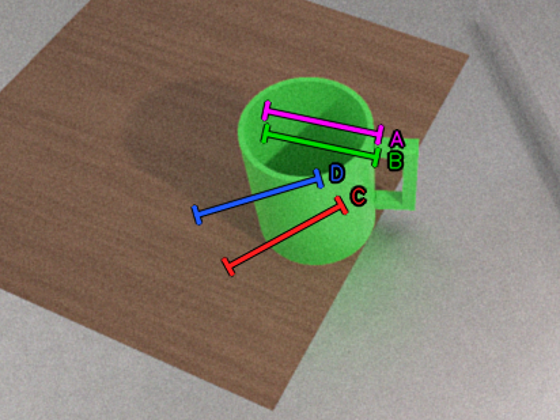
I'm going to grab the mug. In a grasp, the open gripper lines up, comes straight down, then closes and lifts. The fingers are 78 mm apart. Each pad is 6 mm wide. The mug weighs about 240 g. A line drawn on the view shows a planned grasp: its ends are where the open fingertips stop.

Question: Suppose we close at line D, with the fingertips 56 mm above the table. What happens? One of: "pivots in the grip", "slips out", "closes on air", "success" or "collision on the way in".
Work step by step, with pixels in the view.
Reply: Open fingertips: (196, 215) and (318, 178)
Way in: clear.
The fingers overlap it by 40 mm from their tips.
Width at the pads: 4 mm
Once gripped, the pads press on it head-on.
Weight: about 240 g
Center of mass: (322, 181), 43 mm horizontally from the middle of where it's gripped
The pads can hold that.
Answer: success
